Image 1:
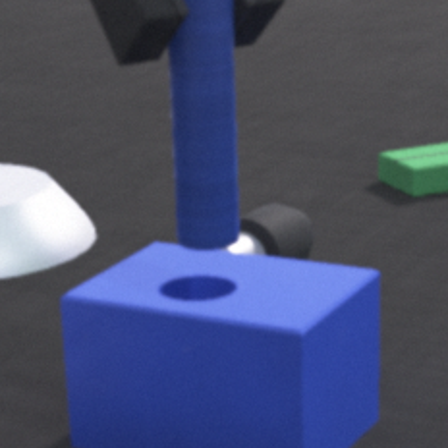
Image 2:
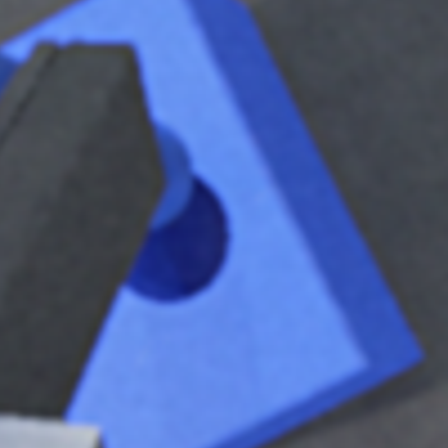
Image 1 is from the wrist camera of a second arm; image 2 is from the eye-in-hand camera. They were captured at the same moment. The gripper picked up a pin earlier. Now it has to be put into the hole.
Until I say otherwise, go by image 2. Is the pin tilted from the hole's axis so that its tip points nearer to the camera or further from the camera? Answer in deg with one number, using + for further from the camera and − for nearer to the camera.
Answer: 1
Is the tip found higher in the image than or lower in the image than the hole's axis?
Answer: higher
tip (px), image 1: (208, 240)
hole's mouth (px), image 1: (197, 288)
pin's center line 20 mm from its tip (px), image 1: (204, 130)
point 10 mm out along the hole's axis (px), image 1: (195, 235)
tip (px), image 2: (140, 173)
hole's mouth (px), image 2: (166, 234)
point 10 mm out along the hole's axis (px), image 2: (133, 229)
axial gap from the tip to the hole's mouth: 10.6 mm
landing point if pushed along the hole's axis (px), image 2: (175, 182)
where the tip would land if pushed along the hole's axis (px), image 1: (210, 296)
